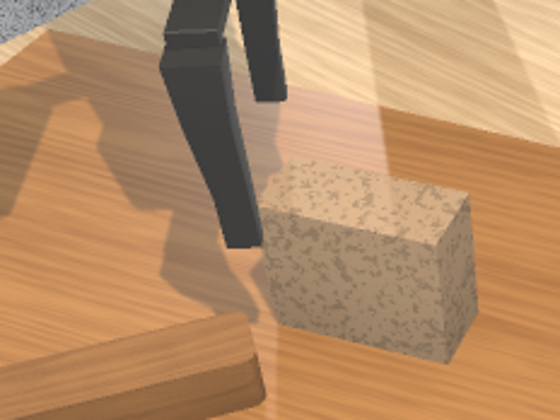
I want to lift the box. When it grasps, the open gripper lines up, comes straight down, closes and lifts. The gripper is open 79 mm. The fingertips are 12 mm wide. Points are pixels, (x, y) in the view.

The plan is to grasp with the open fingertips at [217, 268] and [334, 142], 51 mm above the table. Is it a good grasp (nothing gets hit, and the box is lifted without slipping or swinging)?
Yes.
